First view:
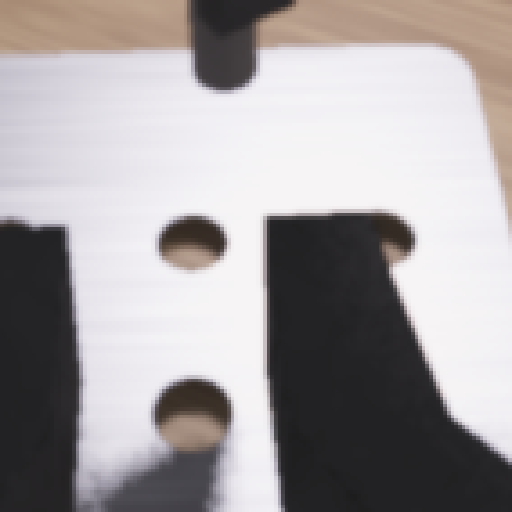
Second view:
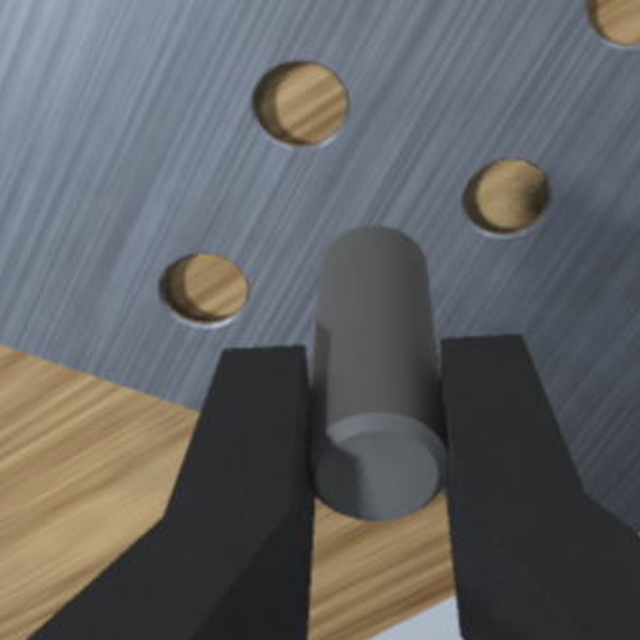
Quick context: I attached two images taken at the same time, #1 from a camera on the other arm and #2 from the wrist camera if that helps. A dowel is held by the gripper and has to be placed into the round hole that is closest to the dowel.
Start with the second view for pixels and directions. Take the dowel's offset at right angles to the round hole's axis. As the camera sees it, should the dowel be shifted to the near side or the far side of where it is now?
the far side
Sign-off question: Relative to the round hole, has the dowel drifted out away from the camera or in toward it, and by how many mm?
In toward the camera, 4.4 mm
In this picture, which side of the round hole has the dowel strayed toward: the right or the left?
It has strayed toward the right.
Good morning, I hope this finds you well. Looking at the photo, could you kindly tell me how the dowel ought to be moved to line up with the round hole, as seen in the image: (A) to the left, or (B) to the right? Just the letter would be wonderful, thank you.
A
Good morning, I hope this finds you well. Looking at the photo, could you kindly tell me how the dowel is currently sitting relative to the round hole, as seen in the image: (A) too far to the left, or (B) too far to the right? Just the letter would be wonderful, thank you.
B
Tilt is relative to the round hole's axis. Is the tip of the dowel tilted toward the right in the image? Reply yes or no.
yes
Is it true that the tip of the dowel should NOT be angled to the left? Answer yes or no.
no
